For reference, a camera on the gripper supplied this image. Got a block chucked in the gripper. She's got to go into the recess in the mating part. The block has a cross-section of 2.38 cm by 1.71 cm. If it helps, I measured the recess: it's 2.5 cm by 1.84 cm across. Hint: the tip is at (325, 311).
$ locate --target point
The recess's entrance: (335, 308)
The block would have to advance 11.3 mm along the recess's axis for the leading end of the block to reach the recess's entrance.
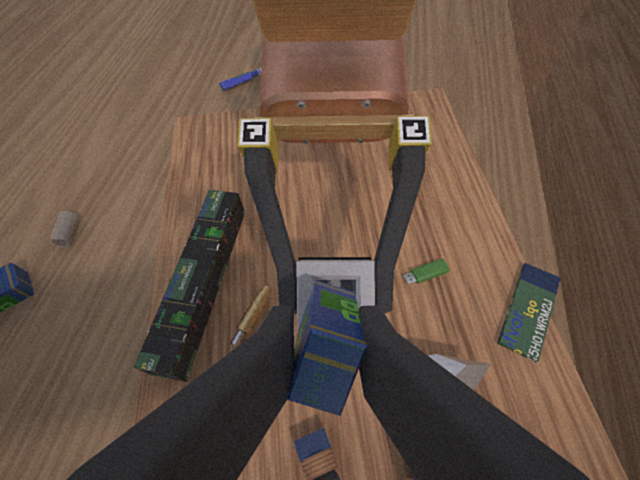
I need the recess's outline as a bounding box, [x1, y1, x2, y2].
[315, 280, 356, 336]
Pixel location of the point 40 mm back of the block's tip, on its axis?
(325, 360)
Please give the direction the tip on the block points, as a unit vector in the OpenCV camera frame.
[0.02, -0.19, 0.98]
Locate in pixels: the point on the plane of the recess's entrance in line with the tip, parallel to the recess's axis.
(326, 307)
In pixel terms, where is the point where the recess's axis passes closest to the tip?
(336, 312)
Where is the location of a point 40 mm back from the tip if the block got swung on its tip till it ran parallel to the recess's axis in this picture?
(324, 333)
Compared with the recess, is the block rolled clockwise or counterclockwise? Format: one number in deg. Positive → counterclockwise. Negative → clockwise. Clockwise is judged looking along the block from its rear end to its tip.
-19
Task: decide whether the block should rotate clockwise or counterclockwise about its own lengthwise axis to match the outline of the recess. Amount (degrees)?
Counterclockwise, 19°
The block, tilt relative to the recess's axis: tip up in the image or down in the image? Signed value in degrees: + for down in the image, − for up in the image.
-13
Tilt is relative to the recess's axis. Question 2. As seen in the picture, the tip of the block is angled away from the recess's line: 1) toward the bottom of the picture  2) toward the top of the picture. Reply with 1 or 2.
2
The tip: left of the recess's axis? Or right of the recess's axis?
Left
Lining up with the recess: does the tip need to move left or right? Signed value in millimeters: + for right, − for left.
4.4
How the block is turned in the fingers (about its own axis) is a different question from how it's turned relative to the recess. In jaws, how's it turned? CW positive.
+19°
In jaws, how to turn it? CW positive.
-19°
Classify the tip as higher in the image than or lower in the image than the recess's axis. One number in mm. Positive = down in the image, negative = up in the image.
-0.5
